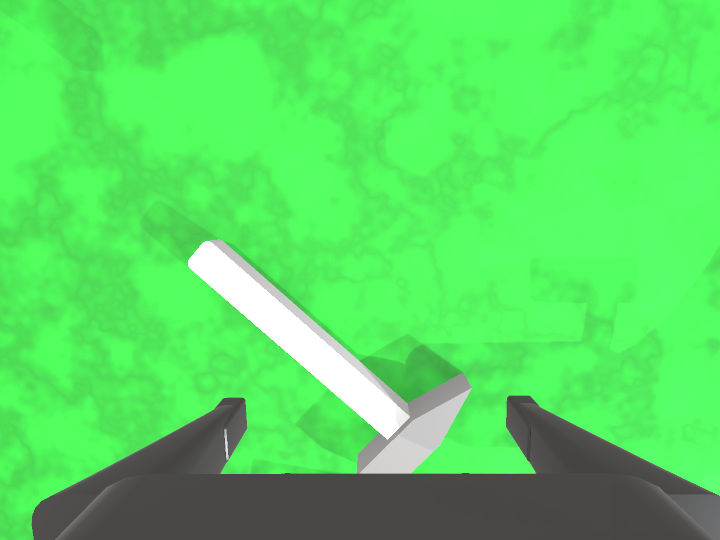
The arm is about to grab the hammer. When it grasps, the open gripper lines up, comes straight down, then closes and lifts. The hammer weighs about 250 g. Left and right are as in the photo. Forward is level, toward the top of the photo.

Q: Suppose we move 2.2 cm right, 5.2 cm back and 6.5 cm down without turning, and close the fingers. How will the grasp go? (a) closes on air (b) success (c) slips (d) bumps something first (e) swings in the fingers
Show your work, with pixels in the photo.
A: Open fingertips: (327, 443) and (500, 442)
Their height above the table: 2.6 cm
Way in: clear.
Between the pads: nothing. They close 0.5 cm short of it.
Answer: a

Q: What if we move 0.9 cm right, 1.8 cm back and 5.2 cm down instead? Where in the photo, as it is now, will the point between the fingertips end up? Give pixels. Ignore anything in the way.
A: (392, 393)

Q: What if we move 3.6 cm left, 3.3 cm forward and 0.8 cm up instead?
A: (265, 330)

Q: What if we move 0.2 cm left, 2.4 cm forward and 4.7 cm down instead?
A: (370, 314)

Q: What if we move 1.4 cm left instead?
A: (335, 412)

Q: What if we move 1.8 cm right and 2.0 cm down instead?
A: (419, 388)

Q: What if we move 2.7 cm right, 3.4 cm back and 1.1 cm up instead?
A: (454, 521)
